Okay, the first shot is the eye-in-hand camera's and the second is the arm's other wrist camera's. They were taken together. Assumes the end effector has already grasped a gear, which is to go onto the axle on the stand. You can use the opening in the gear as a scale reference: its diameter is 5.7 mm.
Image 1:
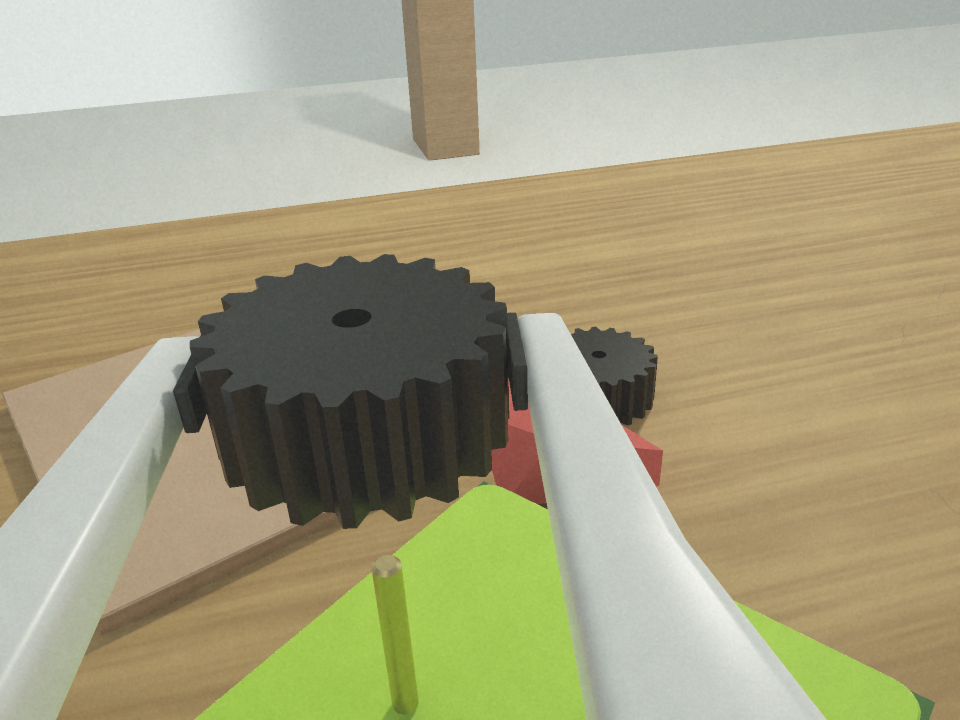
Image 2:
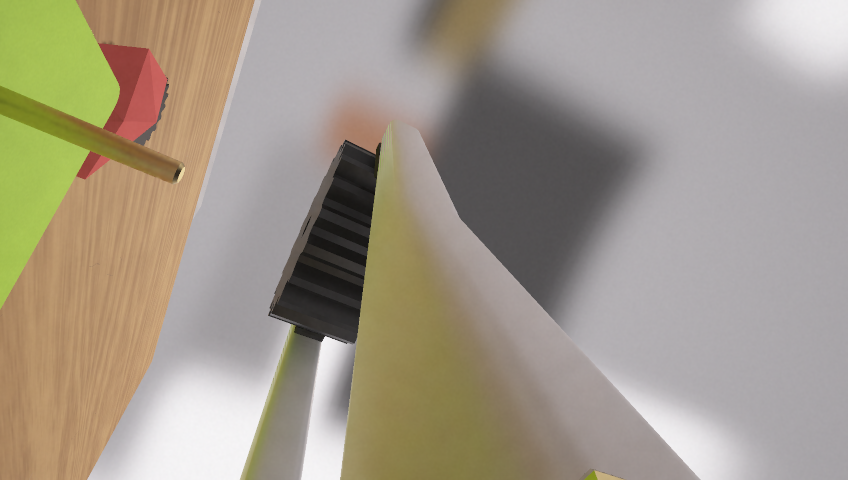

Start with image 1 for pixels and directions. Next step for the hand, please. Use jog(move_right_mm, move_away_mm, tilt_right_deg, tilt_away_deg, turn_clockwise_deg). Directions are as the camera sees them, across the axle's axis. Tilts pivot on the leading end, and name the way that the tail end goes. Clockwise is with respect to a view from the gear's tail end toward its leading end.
jog(0.1, 0.0, 0, 0, 0)
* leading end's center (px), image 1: (366, 428)
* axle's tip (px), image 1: (386, 563)
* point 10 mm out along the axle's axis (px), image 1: (380, 519)
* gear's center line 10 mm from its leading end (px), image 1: (359, 373)
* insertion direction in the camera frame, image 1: [0.04, 0.86, 0.52]
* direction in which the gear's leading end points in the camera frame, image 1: [0.04, 0.85, 0.52]
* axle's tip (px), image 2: (181, 174)
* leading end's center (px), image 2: (306, 226)
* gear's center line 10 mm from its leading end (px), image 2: (345, 242)
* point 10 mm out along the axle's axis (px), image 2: (226, 193)
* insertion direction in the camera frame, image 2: [-0.88, -0.38, -0.28]
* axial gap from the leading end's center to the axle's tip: 29 mm
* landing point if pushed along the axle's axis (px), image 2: (181, 174)
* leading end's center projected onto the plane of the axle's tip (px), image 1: (385, 563)
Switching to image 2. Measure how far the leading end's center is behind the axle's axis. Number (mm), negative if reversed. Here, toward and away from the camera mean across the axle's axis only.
0
